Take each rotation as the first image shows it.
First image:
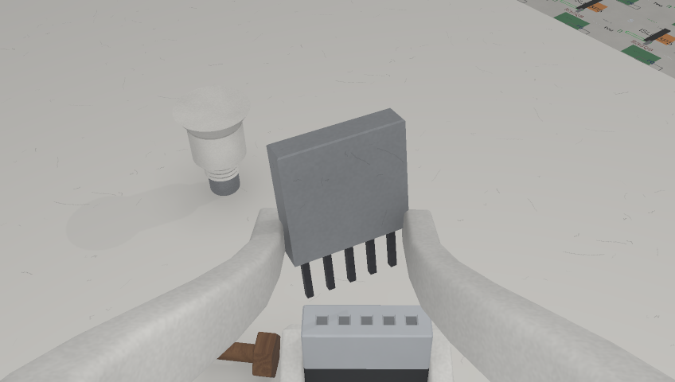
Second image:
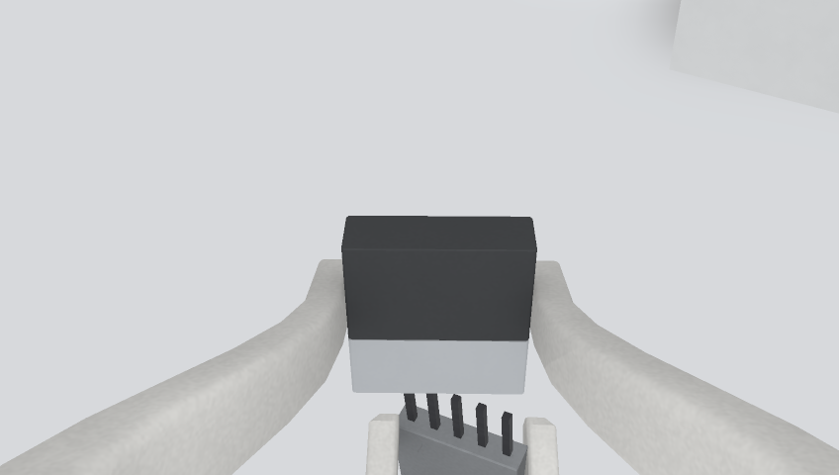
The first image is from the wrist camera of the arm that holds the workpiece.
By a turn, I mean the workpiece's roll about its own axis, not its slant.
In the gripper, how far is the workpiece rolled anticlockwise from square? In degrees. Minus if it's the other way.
25
